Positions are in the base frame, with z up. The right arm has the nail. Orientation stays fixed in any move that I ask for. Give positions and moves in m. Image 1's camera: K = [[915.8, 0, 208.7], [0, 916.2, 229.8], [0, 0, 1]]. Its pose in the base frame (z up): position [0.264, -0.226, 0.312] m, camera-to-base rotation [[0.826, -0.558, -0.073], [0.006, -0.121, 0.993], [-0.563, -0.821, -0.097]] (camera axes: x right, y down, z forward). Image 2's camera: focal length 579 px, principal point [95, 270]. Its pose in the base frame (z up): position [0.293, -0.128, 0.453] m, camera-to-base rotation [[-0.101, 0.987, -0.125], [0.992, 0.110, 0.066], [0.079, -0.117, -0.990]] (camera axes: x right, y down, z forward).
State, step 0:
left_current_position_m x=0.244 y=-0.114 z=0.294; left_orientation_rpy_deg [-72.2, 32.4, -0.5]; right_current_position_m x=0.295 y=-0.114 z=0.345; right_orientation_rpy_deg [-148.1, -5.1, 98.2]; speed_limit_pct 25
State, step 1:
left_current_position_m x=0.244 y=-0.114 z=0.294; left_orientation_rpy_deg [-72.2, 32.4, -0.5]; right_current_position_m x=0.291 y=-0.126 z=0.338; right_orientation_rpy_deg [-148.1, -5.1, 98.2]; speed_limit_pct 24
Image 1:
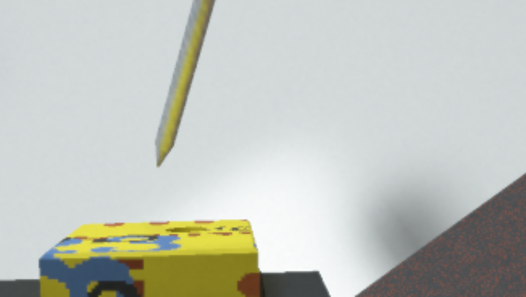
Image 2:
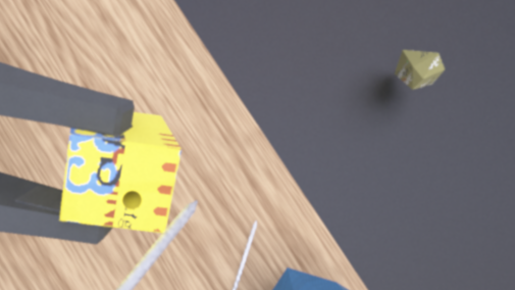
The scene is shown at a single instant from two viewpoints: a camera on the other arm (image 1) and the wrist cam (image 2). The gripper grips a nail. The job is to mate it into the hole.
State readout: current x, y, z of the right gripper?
x=0.291 y=-0.126 z=0.338
